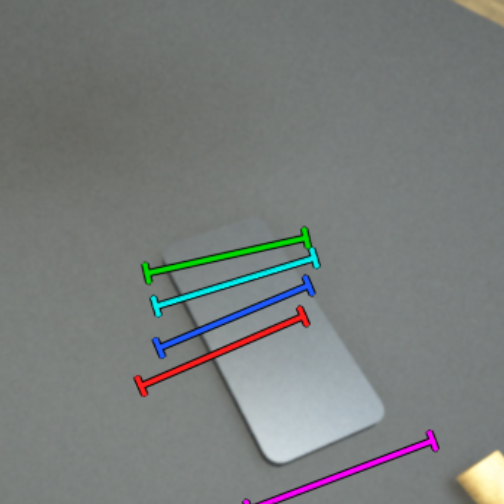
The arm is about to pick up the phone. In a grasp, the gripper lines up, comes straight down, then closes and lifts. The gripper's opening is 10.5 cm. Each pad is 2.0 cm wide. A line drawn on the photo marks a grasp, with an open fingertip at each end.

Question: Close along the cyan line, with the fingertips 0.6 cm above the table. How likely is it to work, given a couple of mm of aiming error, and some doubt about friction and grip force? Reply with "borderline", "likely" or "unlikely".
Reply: likely
